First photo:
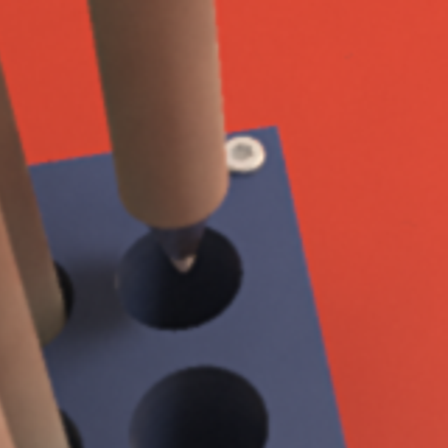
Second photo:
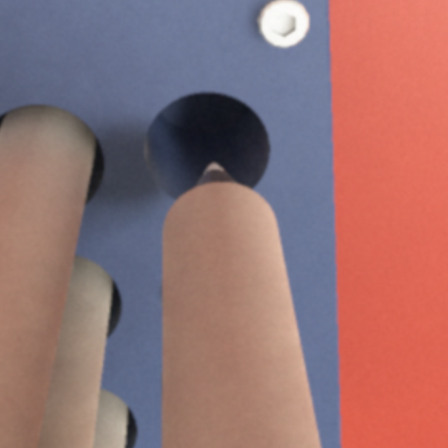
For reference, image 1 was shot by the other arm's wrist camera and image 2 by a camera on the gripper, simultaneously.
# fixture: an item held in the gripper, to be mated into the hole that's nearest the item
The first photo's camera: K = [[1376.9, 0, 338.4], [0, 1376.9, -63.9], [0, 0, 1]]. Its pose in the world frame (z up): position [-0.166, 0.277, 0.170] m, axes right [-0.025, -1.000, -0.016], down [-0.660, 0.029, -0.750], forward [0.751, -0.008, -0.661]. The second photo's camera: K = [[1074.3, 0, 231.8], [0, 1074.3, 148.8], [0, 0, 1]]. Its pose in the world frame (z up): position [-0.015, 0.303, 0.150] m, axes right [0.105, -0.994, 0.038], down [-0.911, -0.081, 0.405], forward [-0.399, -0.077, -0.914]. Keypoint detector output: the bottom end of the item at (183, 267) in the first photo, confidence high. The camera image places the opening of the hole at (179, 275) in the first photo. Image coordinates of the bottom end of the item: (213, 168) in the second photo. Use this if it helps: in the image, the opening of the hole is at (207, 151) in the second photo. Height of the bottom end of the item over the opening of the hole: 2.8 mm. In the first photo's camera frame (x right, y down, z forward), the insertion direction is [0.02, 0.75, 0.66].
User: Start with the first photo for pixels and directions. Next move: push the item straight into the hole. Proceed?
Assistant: Yes. It's lined up and straight, so guide it straight in.
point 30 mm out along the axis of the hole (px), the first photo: (153, 109)
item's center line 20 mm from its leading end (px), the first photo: (170, 160)
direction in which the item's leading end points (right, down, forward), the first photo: [0.00, 0.74, 0.67]
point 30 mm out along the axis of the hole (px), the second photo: (212, 276)
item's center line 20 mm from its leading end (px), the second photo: (221, 251)
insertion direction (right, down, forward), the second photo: [-0.04, -0.40, 0.91]
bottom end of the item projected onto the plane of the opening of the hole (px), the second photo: (213, 158)
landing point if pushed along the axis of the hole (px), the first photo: (185, 281)
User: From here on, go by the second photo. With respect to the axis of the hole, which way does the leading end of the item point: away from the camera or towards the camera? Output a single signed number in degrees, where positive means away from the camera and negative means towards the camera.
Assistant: -1
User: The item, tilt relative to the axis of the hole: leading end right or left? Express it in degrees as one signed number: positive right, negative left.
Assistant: -1
